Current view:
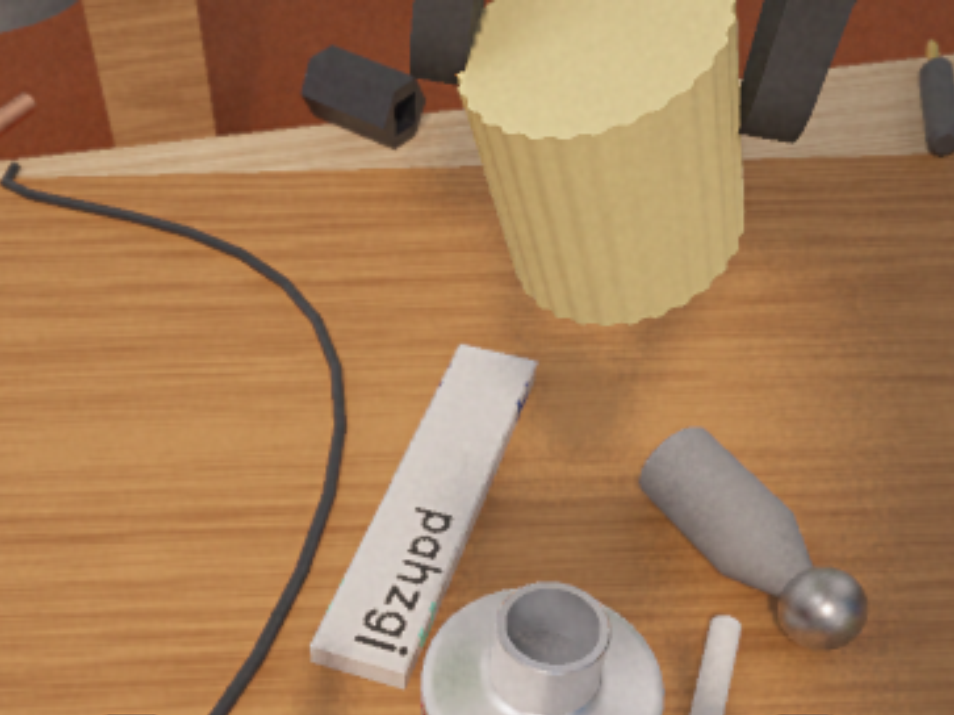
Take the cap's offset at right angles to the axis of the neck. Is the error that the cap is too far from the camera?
Yes
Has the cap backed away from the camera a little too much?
Yes
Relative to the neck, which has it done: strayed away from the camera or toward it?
away
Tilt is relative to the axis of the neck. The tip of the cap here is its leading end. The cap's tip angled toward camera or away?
away
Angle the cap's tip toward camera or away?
toward
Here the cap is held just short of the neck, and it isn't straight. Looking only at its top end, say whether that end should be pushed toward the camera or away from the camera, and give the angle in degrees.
Away from the camera, 15°
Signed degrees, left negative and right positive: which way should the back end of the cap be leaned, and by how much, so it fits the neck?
+15°
